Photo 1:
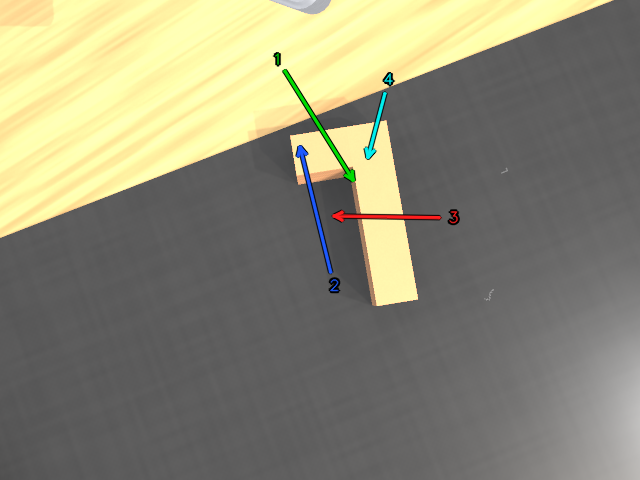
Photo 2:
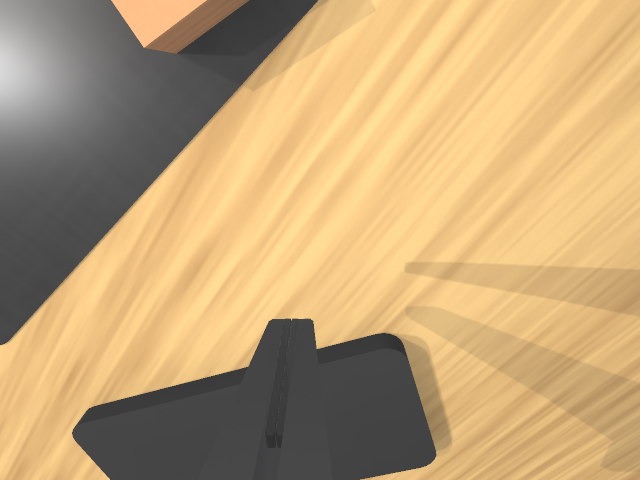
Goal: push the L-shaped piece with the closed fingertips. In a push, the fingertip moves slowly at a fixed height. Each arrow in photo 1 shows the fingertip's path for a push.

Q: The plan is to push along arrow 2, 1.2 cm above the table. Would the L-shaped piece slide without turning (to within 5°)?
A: No.
